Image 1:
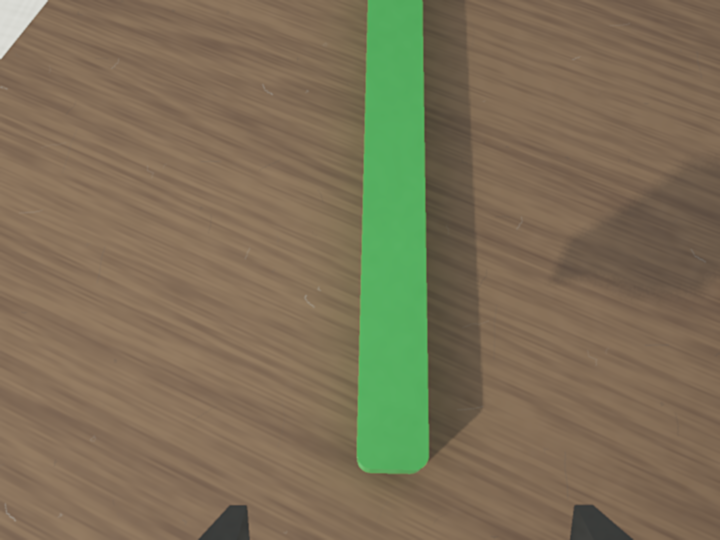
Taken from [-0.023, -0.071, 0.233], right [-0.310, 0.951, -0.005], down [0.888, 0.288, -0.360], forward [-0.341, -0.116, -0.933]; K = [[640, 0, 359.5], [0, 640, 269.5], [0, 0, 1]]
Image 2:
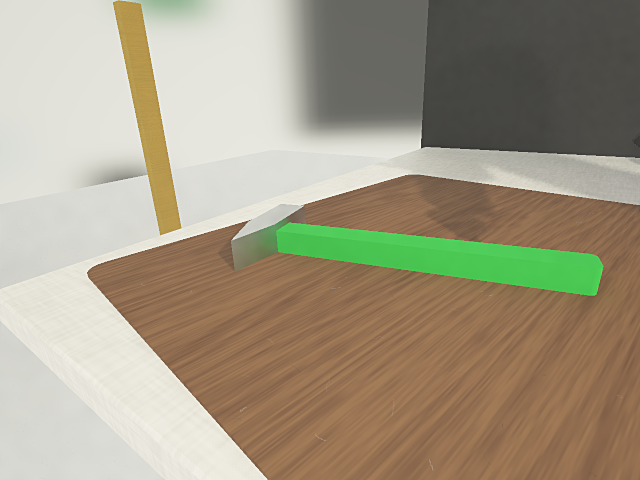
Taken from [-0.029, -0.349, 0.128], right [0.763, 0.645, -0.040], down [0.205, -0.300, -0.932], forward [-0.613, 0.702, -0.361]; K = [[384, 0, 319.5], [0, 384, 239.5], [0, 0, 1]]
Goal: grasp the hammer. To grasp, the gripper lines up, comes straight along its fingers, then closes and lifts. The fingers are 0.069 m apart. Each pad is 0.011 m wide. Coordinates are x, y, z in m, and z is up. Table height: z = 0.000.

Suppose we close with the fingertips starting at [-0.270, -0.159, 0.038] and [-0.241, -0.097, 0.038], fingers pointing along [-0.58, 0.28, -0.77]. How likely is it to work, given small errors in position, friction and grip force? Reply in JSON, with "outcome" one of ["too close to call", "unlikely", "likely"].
{"outcome": "unlikely"}
